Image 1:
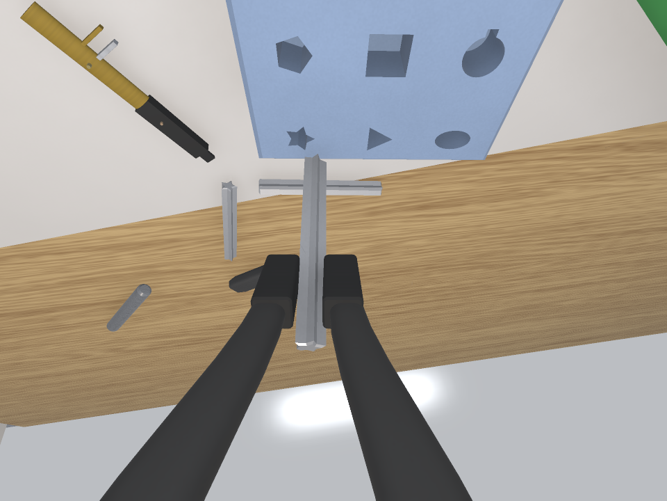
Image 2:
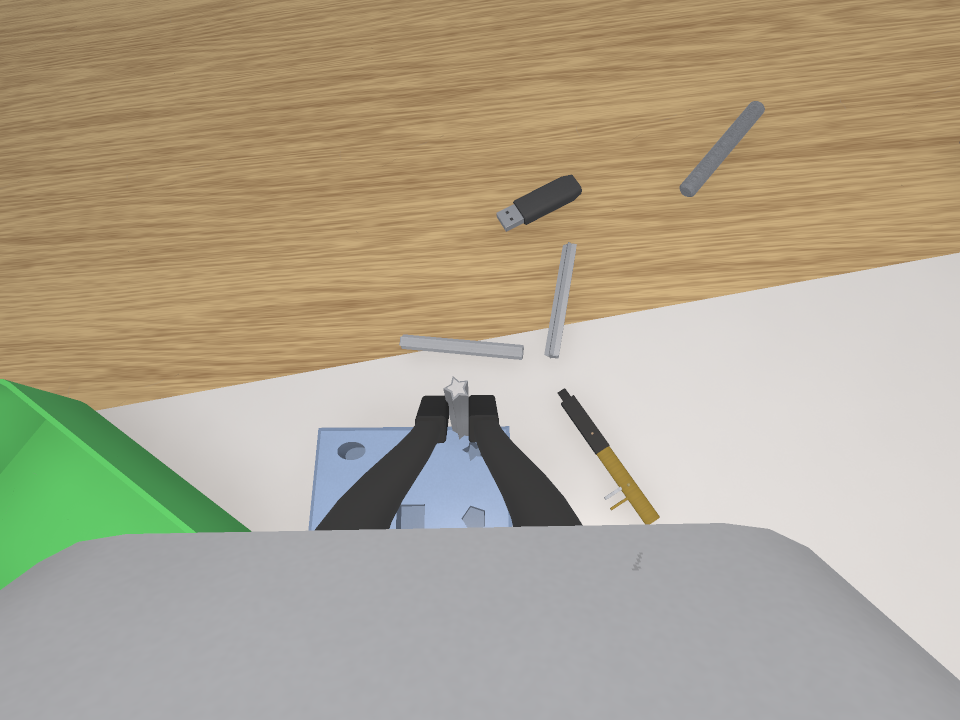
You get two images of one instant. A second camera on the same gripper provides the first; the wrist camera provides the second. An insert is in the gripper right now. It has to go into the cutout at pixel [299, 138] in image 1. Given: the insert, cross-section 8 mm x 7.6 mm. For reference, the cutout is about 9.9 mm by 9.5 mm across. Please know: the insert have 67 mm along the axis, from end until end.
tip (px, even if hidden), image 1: (314,161)
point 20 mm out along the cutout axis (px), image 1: (296,181)
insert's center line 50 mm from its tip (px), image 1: (311,286)
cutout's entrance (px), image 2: (474,449)
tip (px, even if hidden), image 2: (462,430)
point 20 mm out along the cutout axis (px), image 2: (474,441)
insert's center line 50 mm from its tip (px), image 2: (458,401)
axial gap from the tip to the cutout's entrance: 2.4 mm
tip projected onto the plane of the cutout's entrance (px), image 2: (462,431)
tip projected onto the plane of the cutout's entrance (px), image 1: (314,156)

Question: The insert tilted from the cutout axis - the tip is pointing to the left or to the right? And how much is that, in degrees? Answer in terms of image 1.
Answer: 0°

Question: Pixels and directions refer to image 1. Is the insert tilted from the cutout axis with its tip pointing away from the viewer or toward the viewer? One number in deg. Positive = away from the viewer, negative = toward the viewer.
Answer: 0

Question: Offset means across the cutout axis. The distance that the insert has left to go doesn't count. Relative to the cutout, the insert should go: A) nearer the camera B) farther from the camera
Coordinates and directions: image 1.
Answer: A

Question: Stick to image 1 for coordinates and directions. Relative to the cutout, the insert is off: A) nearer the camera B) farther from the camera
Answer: B
